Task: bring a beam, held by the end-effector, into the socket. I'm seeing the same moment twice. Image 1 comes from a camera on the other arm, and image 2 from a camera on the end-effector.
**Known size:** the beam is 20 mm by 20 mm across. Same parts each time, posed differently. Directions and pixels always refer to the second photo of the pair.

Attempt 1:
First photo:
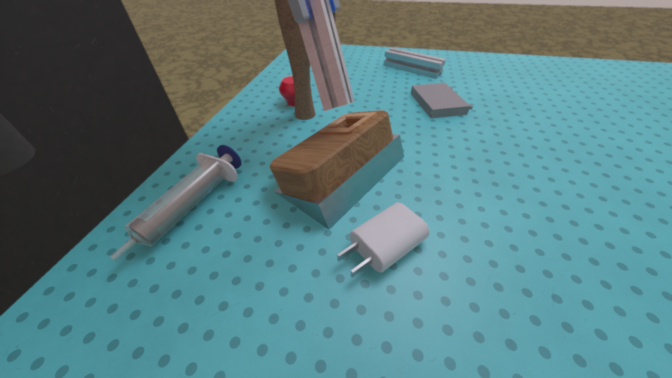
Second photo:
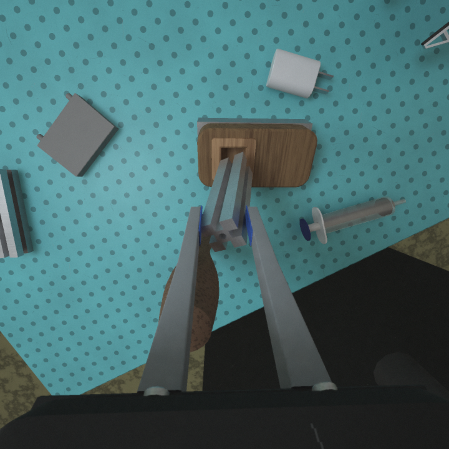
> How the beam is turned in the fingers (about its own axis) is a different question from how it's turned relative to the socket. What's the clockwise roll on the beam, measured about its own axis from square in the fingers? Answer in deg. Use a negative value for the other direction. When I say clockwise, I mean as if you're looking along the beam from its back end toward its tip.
-27
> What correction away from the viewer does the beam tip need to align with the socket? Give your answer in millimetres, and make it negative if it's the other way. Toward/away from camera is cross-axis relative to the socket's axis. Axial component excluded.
-1.2
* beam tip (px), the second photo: (236,167)
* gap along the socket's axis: 13.9 mm

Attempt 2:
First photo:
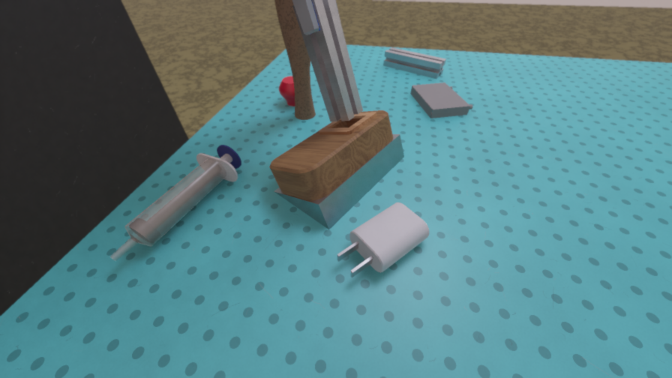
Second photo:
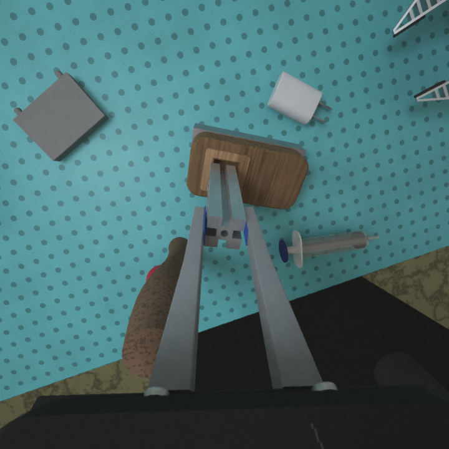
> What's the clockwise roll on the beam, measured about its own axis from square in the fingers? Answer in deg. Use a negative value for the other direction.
8
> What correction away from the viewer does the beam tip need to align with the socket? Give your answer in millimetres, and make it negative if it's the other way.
-0.1
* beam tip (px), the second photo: (221,175)
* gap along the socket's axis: 3.7 mm

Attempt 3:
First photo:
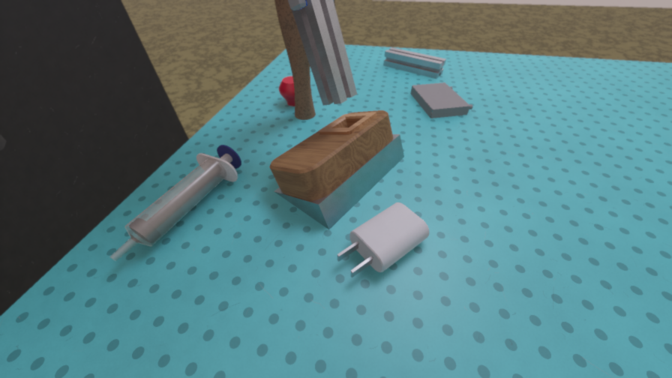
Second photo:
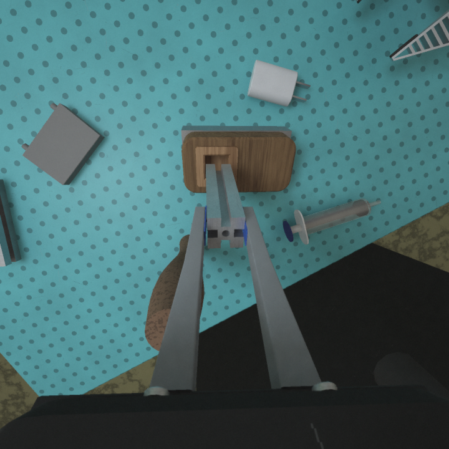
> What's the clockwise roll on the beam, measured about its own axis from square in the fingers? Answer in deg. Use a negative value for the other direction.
0
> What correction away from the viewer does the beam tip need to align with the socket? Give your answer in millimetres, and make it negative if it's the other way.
-0.2
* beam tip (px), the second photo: (218,175)
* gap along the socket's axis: 18.3 mm

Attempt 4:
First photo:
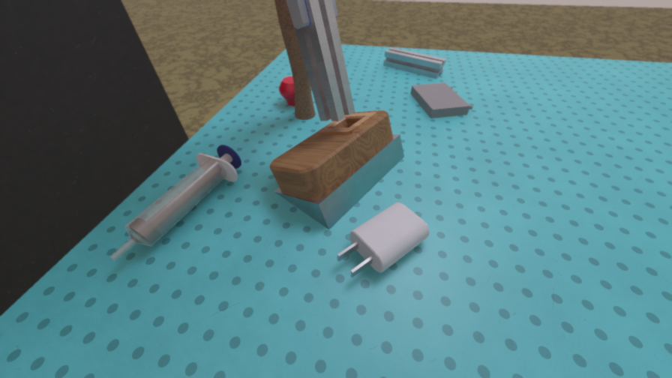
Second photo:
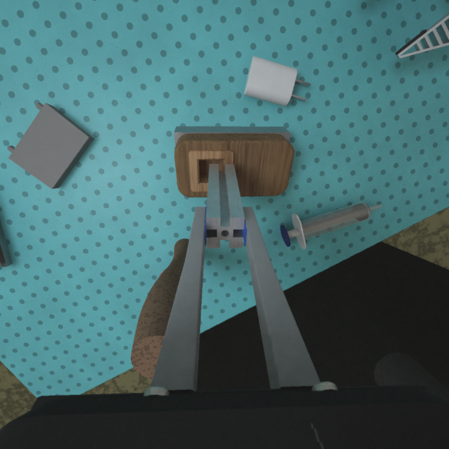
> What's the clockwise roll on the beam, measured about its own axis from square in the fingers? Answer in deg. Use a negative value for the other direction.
0
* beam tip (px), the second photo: (221,175)
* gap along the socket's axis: 8.1 mm
